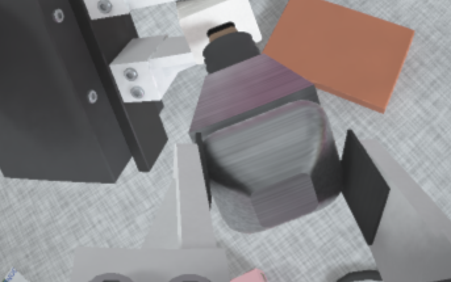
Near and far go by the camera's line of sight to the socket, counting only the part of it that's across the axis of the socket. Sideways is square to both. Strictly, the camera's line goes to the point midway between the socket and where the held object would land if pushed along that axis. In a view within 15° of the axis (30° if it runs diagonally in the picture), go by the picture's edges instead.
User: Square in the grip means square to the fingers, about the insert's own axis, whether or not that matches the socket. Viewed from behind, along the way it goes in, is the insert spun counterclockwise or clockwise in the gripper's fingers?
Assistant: counterclockwise
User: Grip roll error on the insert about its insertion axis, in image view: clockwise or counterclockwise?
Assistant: counterclockwise
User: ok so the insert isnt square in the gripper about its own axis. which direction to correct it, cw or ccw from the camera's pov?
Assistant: cw
